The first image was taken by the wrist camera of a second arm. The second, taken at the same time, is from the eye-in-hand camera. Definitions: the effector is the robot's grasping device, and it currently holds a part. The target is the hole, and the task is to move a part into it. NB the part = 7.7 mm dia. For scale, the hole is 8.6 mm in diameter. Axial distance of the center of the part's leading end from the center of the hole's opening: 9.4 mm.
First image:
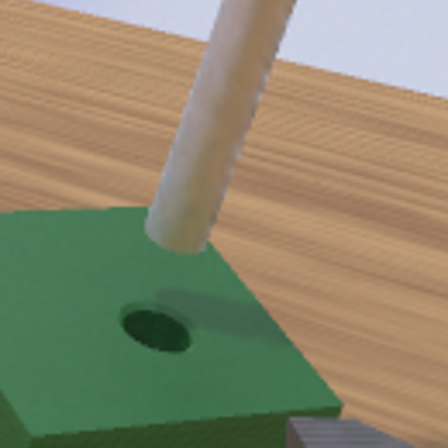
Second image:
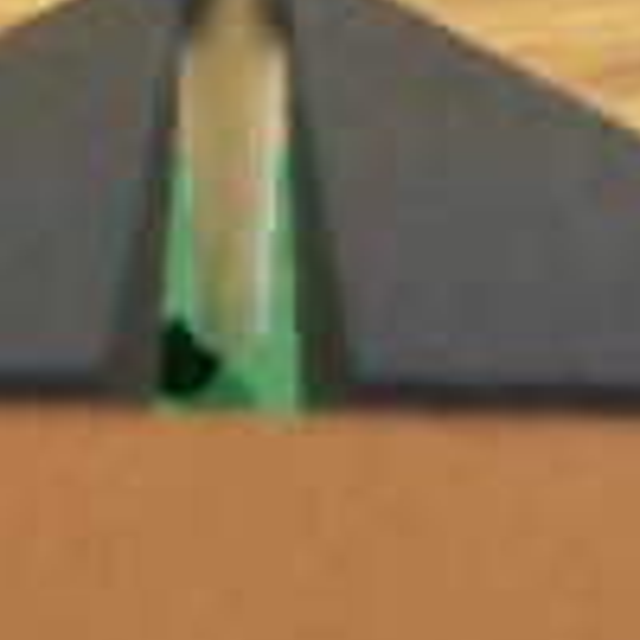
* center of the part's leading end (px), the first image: (175,235)
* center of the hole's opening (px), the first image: (158,326)
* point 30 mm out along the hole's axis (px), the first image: (238,105)
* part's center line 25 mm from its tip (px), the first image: (243,45)
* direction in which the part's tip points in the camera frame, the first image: [-0.26, 0.72, 0.64]
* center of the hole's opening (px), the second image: (175,355)
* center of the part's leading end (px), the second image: (229,321)
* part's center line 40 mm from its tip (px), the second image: (233,58)
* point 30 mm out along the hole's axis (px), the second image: (171,183)
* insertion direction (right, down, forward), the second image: [0.01, 0.60, 0.80]
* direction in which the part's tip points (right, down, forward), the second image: [0.01, 0.60, 0.80]
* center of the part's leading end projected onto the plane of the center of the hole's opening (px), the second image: (228,369)
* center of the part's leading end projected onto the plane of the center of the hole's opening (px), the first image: (152,300)
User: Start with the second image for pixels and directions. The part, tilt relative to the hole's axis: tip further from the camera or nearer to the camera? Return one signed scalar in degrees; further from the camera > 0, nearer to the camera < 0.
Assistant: 0
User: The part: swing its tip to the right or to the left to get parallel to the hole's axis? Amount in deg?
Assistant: 0 degrees
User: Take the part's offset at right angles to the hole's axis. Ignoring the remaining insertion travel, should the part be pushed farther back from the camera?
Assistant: Yes.
